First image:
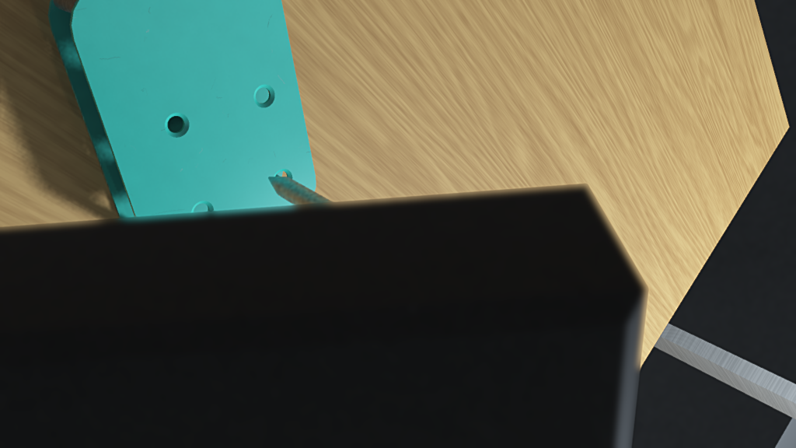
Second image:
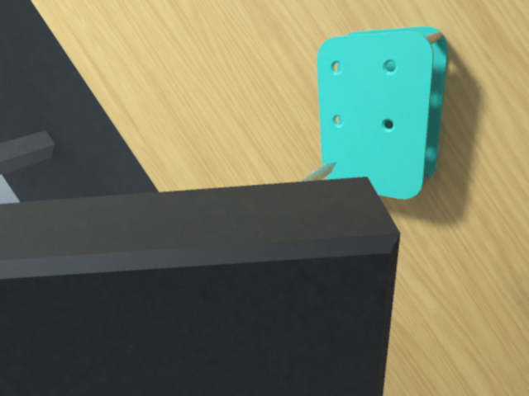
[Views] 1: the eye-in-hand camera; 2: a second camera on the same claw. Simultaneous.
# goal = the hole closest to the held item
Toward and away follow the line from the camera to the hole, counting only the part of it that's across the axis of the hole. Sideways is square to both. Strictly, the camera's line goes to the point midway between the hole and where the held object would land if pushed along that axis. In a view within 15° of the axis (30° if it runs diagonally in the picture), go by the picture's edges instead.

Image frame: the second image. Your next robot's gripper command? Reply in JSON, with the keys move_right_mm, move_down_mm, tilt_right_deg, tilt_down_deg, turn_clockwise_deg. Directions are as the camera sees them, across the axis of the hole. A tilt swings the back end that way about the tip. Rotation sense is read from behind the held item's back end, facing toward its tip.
{"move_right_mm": 0.2, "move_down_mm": 0.0, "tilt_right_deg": 0, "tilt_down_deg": 0, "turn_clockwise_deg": 0}
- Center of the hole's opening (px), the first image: (177, 125)
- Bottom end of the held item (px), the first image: (269, 177)
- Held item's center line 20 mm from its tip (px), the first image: (311, 202)
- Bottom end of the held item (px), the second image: (335, 162)
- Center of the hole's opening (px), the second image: (388, 125)
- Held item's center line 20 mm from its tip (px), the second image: (312, 179)
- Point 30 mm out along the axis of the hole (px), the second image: (364, 142)
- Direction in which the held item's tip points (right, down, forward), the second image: [0.62, -0.41, 0.67]
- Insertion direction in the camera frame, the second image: [0.62, -0.42, 0.67]
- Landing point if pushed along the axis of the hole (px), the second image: (387, 125)
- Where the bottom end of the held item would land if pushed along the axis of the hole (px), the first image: (177, 125)

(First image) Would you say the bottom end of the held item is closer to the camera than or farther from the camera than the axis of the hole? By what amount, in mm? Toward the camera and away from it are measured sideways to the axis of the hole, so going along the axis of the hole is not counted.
Farther, 0.2 mm

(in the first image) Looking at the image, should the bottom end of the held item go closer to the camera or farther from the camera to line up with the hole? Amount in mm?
Closer, 0.2 mm
